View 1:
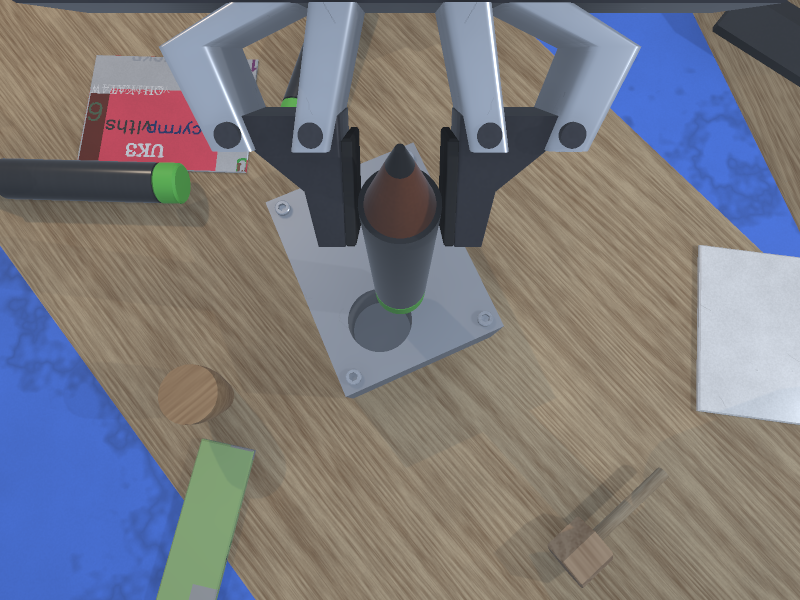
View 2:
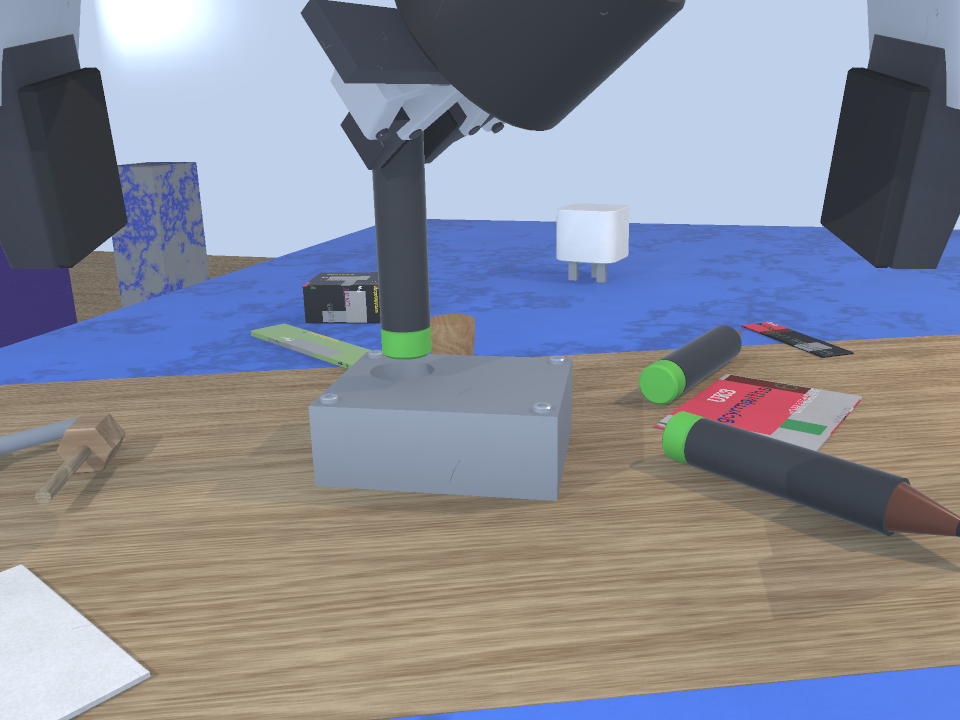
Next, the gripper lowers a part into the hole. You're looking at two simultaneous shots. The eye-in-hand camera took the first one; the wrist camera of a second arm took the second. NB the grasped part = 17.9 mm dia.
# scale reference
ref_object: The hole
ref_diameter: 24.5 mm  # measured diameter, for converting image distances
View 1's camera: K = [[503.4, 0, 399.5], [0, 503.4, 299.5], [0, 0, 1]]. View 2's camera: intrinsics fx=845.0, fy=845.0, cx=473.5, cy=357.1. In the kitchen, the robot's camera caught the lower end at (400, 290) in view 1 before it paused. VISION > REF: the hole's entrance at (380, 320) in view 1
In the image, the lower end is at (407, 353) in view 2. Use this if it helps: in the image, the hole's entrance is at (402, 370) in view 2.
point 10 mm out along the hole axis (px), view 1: (378, 315)
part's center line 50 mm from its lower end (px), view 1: (400, 247)
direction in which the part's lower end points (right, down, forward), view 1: [0.00, 0.21, 0.98]
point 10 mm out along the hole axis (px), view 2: (400, 345)
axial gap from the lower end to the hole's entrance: 10 mm
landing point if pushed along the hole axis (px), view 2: (408, 379)
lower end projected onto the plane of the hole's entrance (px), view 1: (400, 296)
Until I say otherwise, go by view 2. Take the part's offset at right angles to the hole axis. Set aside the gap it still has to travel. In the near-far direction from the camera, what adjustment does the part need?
Move it farther from the camera.
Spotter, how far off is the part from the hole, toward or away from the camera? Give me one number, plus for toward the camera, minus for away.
+12 mm
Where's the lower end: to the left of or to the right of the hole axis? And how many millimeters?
right, 2 mm
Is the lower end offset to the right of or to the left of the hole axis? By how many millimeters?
right, 2 mm
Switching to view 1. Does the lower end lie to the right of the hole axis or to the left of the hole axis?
right
